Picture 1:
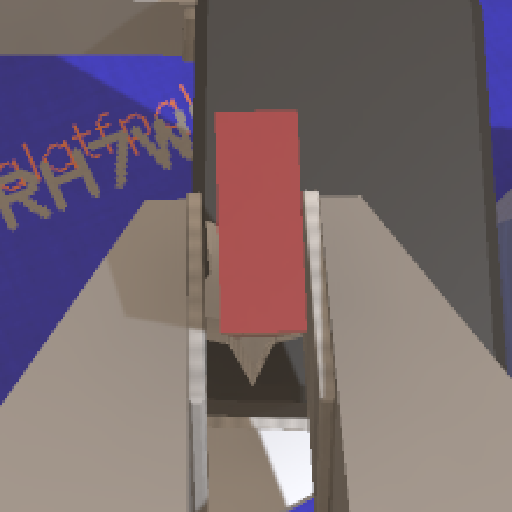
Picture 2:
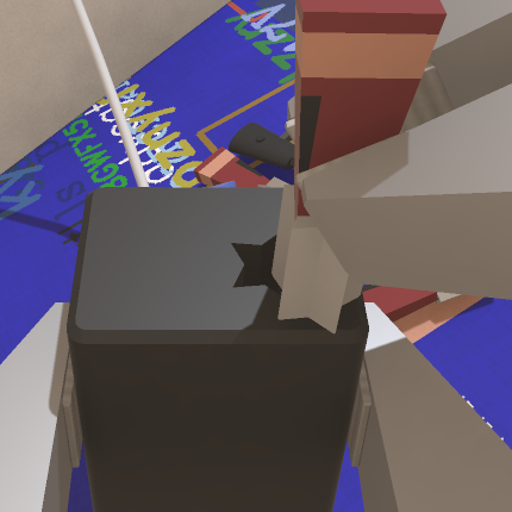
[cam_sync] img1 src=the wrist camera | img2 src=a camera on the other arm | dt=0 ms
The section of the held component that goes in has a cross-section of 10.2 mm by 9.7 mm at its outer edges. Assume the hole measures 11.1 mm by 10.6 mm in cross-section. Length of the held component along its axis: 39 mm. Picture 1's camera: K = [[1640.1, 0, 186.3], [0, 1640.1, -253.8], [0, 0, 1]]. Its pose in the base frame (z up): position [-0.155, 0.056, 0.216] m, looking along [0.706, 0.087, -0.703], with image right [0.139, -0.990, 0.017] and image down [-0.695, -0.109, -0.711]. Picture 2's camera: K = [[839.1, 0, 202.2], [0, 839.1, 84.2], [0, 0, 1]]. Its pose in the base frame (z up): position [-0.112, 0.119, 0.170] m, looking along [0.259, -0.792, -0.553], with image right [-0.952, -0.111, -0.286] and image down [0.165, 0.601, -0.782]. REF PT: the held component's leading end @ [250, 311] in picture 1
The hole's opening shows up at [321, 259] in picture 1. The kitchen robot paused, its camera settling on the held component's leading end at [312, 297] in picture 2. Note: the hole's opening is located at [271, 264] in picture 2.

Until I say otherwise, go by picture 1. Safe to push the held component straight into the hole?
Not yet. Tilt the held component's back end 2 degrees up in the image, pivoting on its tip. Twist it 2 degrees clockwise, as seen from its back end. Shift the held component 5.7 mm right and 4.1 mm up in the image. Then guide it straight in.
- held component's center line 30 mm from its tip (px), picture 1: [257, 246]
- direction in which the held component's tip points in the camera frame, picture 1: [0.02, 0.44, 0.90]
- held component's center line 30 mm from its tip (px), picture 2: [353, 84]
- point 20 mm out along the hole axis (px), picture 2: [282, 135]
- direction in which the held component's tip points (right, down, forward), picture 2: [-0.04, 0.80, 0.60]
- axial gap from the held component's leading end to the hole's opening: 0.9 mm
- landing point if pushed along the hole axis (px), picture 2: [311, 302]
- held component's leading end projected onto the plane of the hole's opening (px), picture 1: [250, 313]
